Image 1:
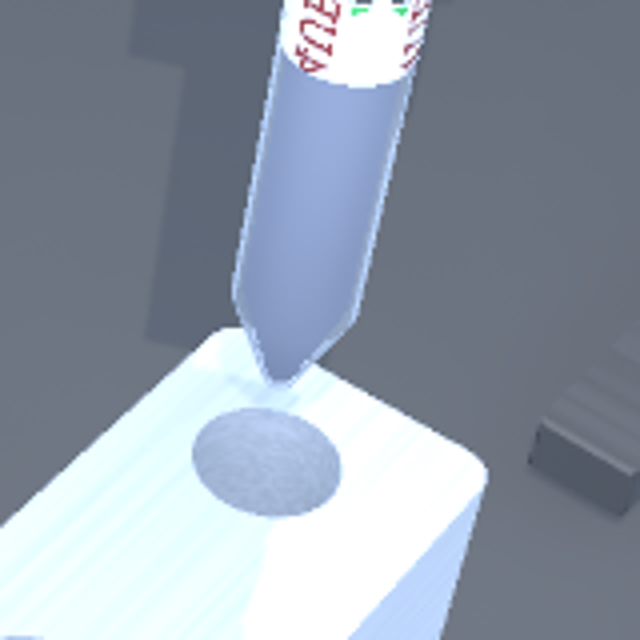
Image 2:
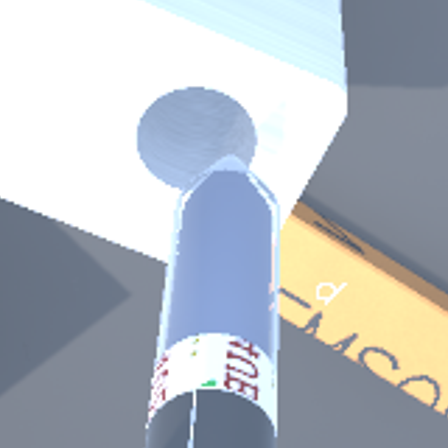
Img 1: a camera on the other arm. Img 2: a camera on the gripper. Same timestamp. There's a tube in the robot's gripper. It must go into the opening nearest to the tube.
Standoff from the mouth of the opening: 7.2 mm
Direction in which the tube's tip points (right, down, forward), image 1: [-0.09, 0.74, 0.67]
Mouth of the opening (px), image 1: (267, 461)
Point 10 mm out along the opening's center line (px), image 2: (193, 182)
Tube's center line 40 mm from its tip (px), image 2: (216, 369)
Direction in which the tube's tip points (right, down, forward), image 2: [0.03, -0.54, 0.84]
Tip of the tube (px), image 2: (230, 166)
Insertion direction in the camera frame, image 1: [-0.10, 0.75, 0.65]
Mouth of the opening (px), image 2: (196, 140)
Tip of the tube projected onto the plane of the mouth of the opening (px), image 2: (232, 136)
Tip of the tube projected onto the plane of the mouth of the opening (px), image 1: (267, 429)
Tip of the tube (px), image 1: (278, 378)
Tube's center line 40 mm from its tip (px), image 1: (344, 62)

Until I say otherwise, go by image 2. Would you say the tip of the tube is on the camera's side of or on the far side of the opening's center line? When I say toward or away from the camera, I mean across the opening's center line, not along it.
Camera's side

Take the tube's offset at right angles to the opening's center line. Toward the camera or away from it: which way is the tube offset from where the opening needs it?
Toward
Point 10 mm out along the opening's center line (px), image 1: (282, 390)
